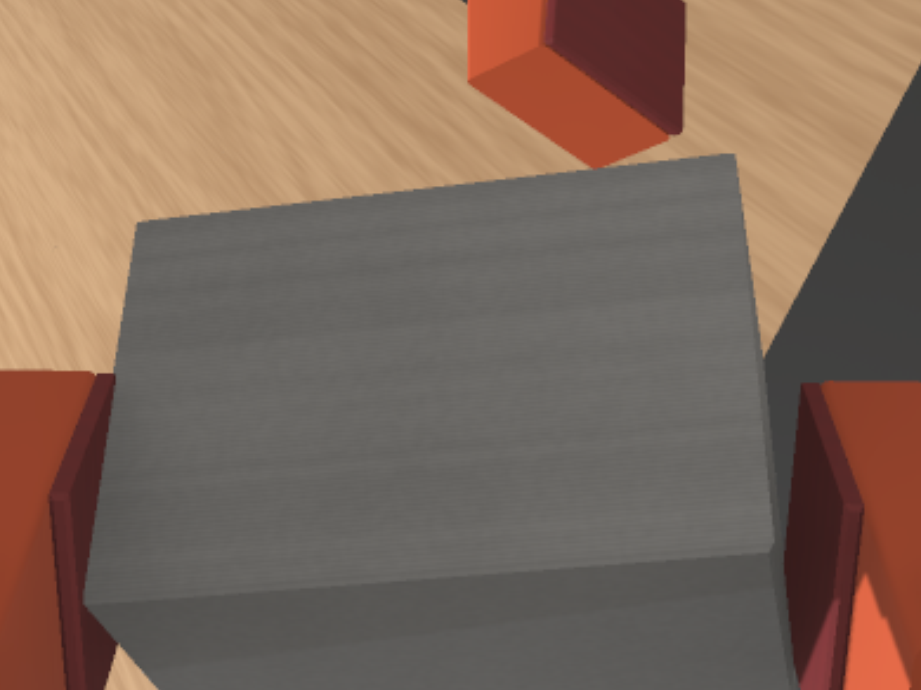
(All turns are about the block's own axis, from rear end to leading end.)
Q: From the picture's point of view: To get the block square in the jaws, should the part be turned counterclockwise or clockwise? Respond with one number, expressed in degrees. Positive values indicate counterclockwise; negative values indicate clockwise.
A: -12
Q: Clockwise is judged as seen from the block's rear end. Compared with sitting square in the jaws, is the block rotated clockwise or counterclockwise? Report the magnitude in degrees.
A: 12° counterclockwise
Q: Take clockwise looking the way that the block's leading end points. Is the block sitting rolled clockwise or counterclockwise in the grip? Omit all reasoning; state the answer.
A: counterclockwise
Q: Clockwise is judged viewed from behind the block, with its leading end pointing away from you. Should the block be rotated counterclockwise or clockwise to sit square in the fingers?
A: clockwise
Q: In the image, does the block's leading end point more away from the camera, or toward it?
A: away
